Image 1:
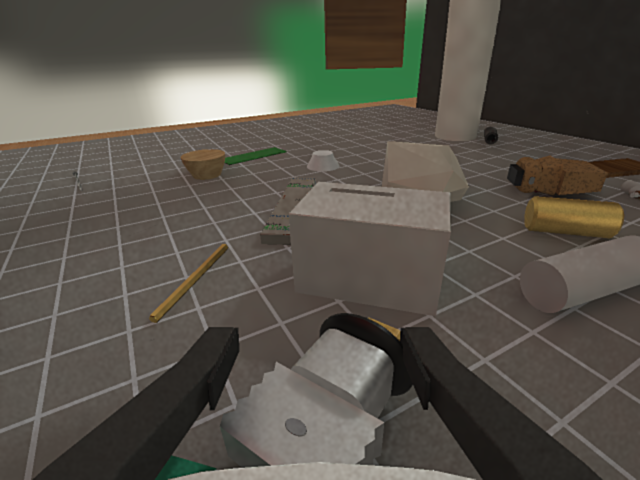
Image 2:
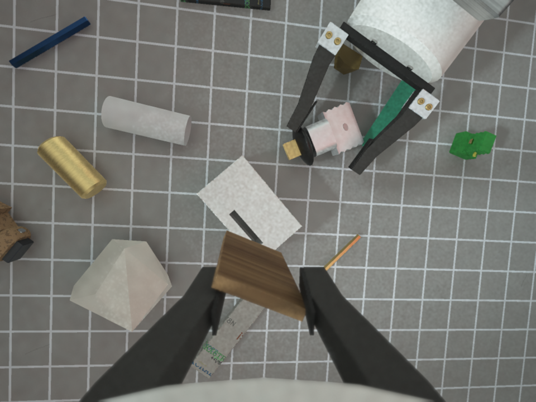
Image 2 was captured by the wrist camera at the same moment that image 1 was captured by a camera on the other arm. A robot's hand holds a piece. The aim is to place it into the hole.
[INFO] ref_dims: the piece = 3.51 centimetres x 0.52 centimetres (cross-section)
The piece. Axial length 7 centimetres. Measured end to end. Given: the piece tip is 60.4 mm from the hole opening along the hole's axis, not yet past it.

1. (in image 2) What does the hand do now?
Tilt the piece's rear end 3.1 deg toward the top of the picture, pivoting on its tip. Turn it 26.1 deg clockwise, as seen from its rear end. Move the piece 1 mm left. Then slide it straight in.
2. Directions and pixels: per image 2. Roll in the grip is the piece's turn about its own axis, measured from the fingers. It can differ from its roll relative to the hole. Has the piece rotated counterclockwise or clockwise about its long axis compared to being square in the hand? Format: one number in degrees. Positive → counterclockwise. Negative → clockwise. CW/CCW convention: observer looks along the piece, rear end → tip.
-23.6
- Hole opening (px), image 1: [361, 192]
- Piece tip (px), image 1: [364, 68]
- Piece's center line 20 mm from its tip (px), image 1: [365, 16]
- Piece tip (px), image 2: [252, 245]
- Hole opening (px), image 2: [246, 228]
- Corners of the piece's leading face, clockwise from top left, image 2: [226, 230], [281, 252], [277, 260], [223, 238]
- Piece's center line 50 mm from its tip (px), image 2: [257, 277]
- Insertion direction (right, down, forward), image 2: [-0.13, -0.06, 0.99]
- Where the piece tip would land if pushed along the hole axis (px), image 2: [247, 229]
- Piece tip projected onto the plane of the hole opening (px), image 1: [360, 192]
